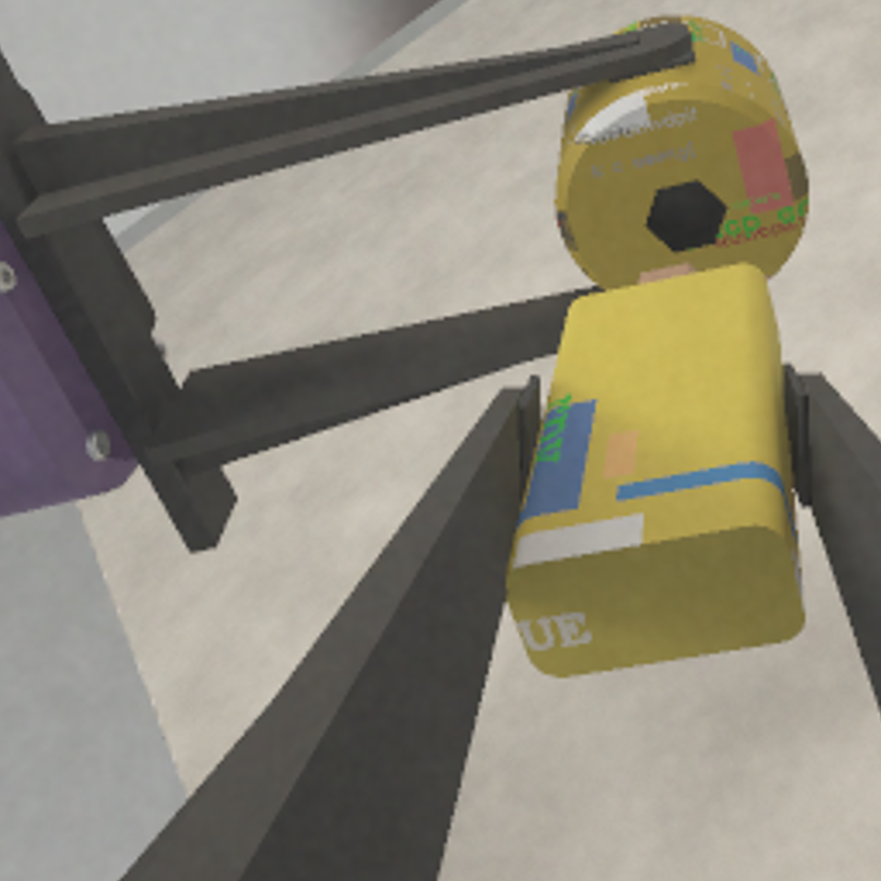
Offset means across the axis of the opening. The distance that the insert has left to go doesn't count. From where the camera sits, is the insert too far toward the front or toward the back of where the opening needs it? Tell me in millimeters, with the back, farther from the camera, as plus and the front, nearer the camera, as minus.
-2 mm
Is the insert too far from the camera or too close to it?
Too close to the camera, by 2 mm.
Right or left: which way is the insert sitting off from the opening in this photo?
left
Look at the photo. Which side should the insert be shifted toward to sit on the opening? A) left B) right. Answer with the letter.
B
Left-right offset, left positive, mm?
3 mm
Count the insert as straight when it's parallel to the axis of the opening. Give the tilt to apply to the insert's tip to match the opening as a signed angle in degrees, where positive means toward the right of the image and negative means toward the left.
-4°
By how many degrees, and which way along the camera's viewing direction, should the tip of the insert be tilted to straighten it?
2° toward the camera
